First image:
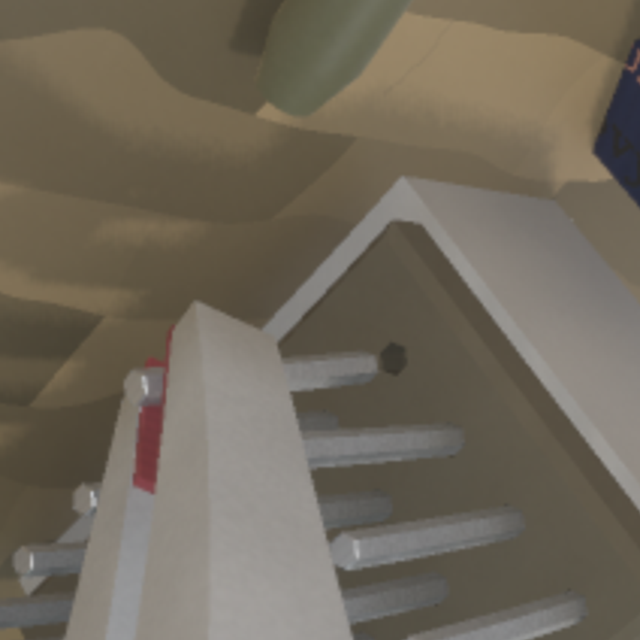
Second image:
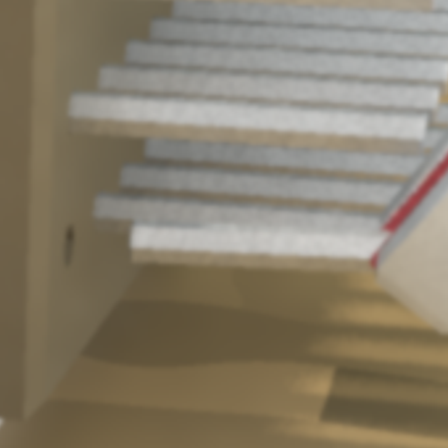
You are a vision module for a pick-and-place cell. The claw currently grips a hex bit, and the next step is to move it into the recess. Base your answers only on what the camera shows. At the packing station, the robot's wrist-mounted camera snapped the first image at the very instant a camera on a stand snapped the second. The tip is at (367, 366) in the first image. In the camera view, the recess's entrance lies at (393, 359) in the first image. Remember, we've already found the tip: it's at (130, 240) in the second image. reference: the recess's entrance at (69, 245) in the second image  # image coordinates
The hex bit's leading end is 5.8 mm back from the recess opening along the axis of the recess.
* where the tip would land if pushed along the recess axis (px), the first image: (395, 366)
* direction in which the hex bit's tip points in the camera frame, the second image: [-0.98, -0.07, 0.18]
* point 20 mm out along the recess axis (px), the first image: (291, 358)
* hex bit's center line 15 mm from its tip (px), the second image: (293, 248)
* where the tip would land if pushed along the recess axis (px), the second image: (70, 236)
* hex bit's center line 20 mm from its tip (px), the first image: (249, 378)
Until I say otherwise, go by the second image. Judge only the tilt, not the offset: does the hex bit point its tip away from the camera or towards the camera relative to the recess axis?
towards
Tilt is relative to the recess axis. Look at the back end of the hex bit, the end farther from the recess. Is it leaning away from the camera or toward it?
Away
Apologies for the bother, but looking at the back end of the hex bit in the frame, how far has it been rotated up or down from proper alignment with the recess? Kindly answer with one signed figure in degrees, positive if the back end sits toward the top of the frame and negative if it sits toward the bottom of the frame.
+2°
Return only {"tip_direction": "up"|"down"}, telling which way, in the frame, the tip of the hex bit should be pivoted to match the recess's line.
{"tip_direction": "up"}
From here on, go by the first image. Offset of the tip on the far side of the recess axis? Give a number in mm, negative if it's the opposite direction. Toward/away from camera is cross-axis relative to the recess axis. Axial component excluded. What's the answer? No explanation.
-0.2
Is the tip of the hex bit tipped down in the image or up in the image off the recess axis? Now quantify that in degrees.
4° up
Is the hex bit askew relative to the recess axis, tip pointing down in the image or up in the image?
up
